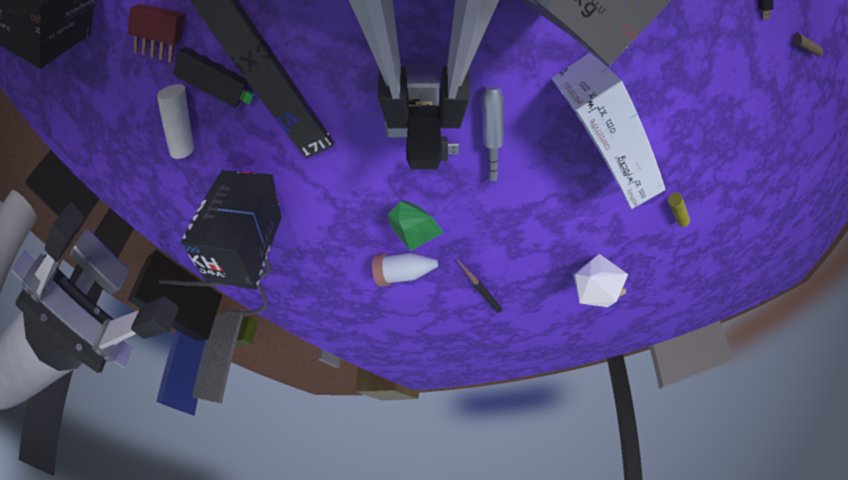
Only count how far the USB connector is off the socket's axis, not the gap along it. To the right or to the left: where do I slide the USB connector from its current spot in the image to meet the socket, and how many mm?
To the left, 6.0 mm
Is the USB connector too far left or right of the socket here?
right
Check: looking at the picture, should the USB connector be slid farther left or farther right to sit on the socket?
Farther left
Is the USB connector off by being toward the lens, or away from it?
Toward the lens, 1.0 mm.
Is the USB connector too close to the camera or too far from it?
Too close
